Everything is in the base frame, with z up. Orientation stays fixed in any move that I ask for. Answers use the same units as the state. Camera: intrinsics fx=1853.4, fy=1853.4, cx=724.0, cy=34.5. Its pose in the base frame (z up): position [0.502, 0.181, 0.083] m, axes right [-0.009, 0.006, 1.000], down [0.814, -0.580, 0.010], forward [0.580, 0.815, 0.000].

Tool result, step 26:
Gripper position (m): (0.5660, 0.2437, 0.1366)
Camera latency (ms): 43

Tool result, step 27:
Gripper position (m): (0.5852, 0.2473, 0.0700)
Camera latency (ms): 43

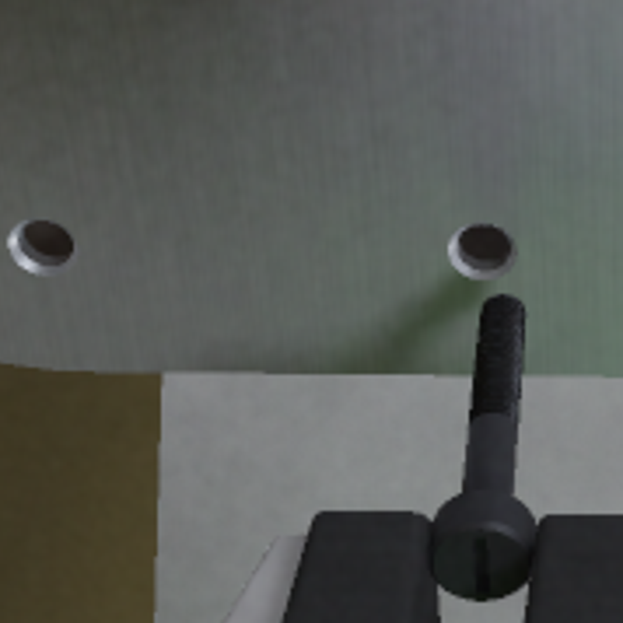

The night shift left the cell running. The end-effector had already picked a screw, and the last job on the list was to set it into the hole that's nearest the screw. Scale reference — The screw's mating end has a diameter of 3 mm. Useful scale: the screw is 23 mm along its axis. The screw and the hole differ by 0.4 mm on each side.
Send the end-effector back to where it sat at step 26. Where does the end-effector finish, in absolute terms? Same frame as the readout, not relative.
(0.5660, 0.2437, 0.1366)
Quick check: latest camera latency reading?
43 ms
